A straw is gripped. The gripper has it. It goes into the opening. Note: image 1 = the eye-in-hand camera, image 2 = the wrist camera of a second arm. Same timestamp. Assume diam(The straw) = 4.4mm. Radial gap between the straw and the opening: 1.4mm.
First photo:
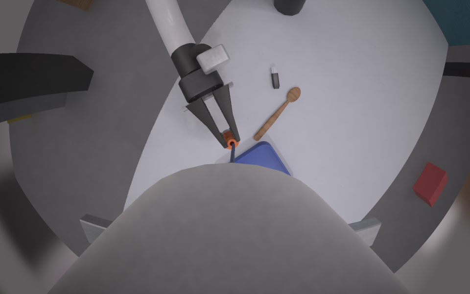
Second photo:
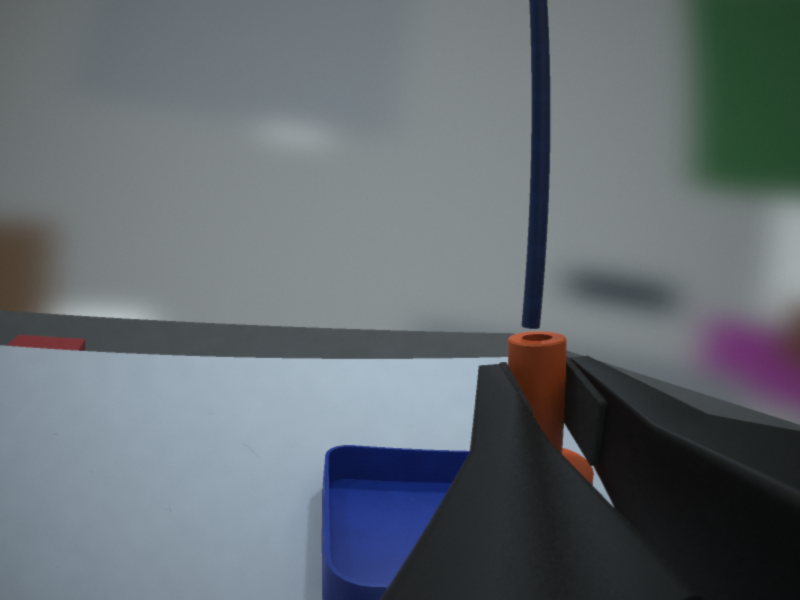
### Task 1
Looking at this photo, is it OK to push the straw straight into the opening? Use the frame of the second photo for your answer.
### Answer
Not yet. Tilt the straw's tail end 6° to the left, pivoting on its tip. Move the straw 1 mm to the right and 1 mm nearer to the camera. Then slide it straight in.
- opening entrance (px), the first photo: (232, 143)
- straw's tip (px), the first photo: (233, 144)
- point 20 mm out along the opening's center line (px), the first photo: (233, 146)
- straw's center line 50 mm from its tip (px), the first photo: (232, 152)
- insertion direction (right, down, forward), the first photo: [-0.10, -0.18, 0.98]
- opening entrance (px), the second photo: (537, 337)
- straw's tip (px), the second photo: (530, 326)
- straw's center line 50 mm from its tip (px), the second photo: (541, 109)
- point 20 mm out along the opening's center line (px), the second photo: (534, 249)
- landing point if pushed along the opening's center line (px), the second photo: (530, 336)
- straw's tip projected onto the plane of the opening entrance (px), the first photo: (233, 144)
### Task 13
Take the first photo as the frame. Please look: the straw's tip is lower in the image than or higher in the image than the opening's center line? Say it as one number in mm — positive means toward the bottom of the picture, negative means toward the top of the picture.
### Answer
1
